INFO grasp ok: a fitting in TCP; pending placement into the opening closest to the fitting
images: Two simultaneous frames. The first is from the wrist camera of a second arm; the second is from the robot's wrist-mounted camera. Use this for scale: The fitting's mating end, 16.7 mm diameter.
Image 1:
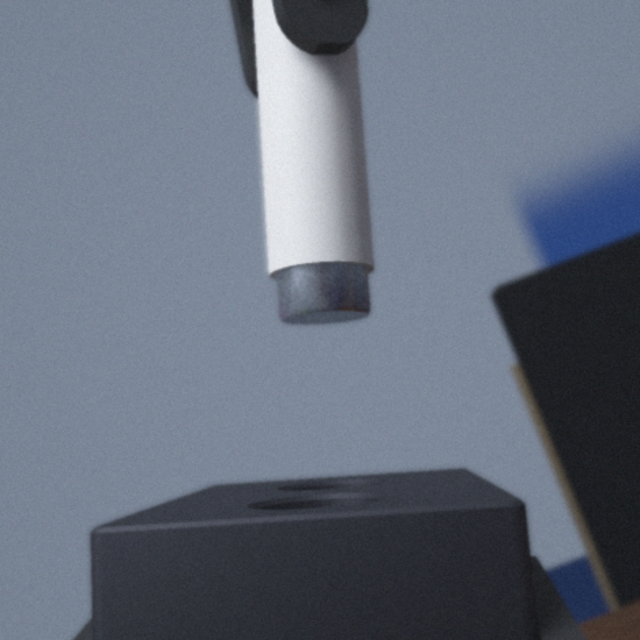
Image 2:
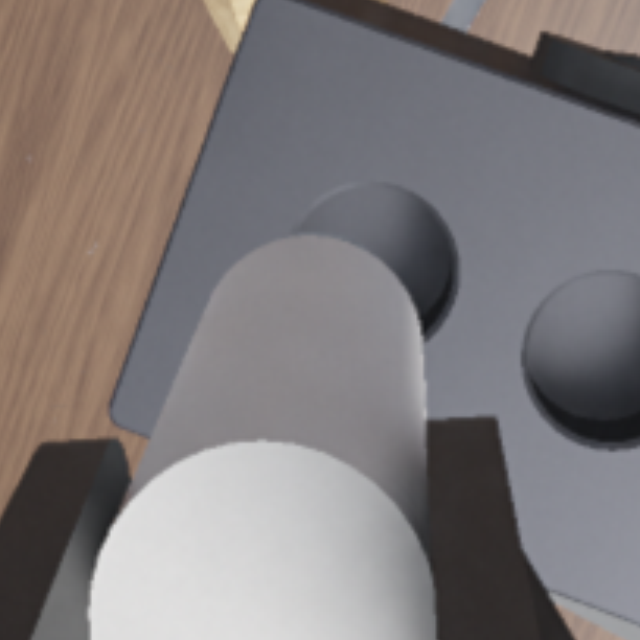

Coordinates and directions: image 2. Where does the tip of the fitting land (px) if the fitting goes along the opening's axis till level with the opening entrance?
(327, 252)

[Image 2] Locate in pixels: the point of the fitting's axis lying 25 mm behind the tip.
(299, 408)

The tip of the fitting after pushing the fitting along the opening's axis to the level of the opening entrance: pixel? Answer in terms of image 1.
(336, 482)

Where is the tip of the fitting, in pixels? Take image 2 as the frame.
(314, 323)

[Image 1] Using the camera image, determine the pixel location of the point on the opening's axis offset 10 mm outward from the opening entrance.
(329, 424)

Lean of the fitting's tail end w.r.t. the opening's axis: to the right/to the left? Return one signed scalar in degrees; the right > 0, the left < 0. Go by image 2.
0

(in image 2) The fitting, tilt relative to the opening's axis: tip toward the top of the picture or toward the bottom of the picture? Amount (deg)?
0 degrees

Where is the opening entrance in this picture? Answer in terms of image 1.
(333, 484)

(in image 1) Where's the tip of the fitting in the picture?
(325, 318)

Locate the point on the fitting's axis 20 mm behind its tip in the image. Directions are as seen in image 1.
(317, 210)

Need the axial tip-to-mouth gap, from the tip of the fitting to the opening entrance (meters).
0.0288 m

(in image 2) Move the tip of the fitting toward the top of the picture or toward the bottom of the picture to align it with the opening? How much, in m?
down, 0.0019 m

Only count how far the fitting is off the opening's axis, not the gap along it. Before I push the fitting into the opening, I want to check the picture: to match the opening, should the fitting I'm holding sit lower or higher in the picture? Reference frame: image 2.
lower

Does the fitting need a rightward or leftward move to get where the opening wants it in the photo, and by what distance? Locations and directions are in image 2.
Rightward, 4.7 mm

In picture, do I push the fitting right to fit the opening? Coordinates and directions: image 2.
Yes

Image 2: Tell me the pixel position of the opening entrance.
(370, 270)

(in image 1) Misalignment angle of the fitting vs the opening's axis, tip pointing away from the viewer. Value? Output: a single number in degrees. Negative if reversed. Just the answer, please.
0
